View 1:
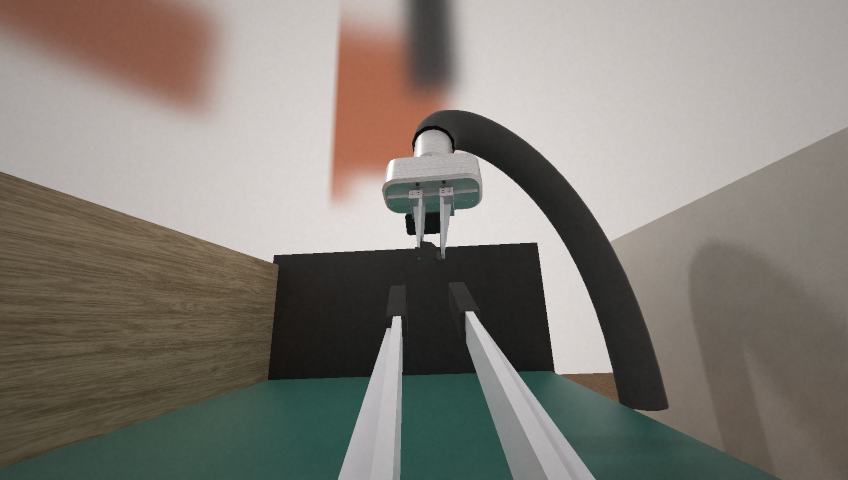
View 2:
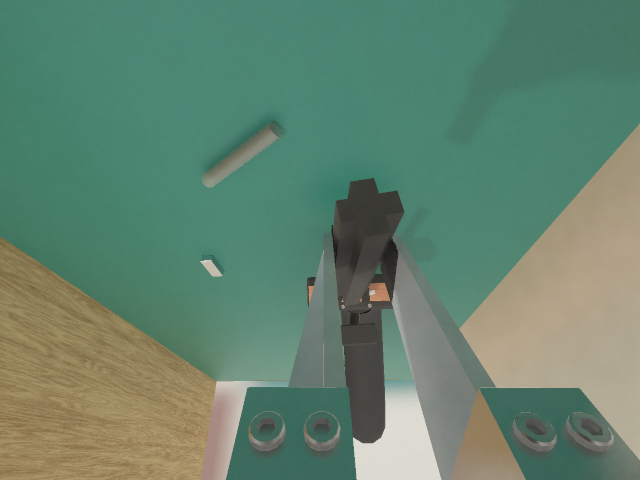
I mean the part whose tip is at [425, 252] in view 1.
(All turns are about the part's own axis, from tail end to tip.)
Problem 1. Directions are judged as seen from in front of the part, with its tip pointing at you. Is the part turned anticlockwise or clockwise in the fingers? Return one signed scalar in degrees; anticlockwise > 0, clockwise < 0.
-11
